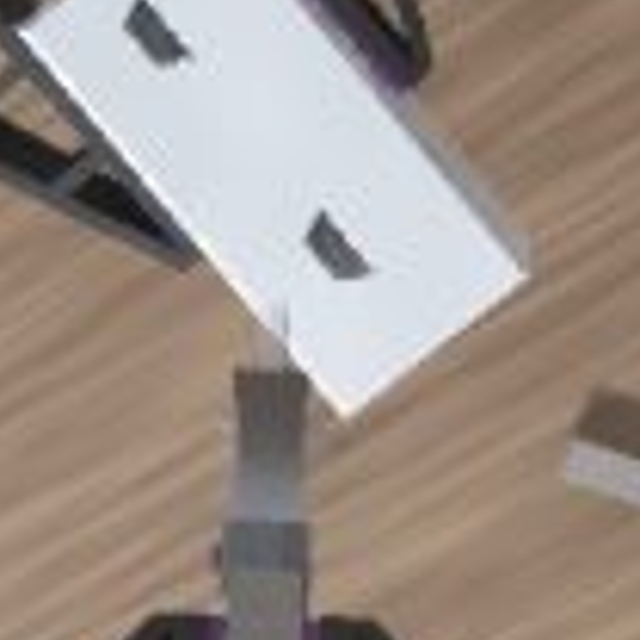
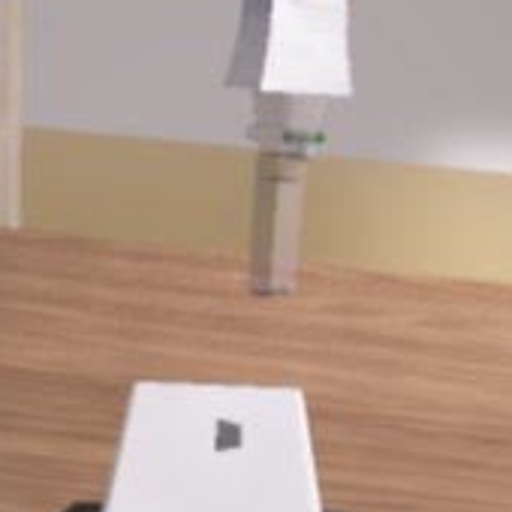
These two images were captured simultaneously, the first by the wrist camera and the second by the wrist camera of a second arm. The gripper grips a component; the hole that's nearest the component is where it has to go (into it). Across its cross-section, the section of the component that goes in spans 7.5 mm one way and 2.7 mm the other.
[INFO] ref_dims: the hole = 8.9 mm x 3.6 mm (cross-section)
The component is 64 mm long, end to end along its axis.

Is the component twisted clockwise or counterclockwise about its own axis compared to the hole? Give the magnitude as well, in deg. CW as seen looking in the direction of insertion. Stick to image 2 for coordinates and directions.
Clockwise, 42 degrees
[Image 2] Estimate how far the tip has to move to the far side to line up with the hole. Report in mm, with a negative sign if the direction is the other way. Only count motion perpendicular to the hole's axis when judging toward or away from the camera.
+1.4
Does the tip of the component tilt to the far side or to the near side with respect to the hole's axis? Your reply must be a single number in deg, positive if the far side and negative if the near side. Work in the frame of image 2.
-7
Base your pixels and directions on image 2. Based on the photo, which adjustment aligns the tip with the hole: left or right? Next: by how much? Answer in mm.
Left, 5.0 mm
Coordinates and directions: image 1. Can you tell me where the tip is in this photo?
(272, 334)
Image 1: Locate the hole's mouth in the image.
(334, 251)
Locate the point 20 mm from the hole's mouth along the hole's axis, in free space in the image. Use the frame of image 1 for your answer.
(325, 310)
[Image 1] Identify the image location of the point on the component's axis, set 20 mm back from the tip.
(269, 439)
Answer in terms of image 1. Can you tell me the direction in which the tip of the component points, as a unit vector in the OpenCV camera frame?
[0.02, -0.27, 0.96]
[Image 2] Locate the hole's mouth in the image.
(228, 434)
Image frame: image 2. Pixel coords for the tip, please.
(274, 292)
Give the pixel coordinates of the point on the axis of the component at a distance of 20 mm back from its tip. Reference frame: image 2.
(286, 135)
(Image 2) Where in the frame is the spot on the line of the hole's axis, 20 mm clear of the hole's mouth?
(234, 297)
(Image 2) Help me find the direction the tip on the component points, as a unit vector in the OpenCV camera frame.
[-0.07, 0.99, 0.14]
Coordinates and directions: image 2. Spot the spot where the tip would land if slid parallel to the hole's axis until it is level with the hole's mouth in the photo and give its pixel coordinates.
(265, 442)
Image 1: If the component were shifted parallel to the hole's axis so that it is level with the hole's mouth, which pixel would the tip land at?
(288, 268)
